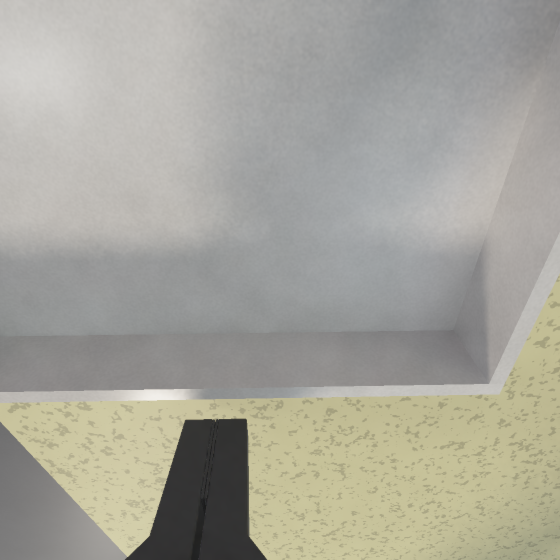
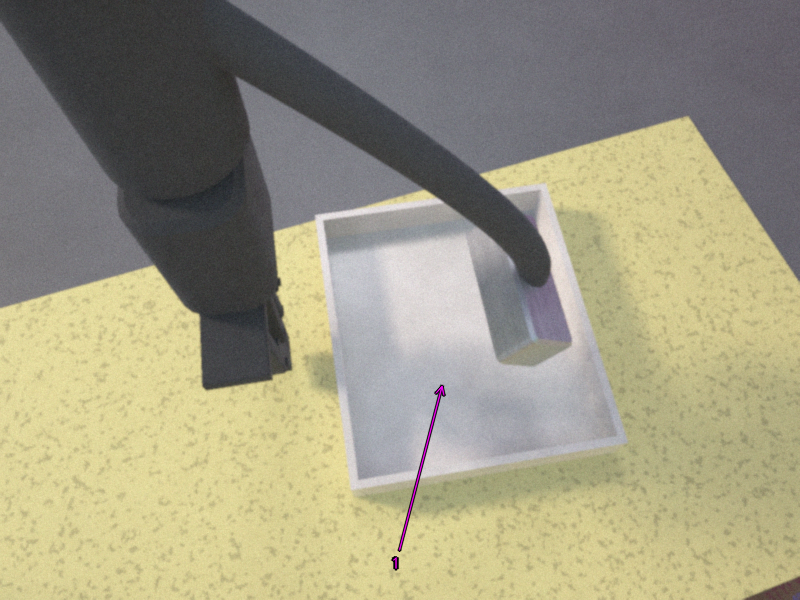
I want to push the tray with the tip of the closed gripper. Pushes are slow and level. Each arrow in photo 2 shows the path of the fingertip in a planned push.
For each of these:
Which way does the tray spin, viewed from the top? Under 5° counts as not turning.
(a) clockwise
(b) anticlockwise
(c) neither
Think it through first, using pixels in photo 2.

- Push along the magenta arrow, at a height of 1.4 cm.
Center of mass: (456, 332)
Path: (399, 550) to (442, 386)
The line of the push goes through the center of mass.
That leaves almost no lever to turn it.
Answer: c
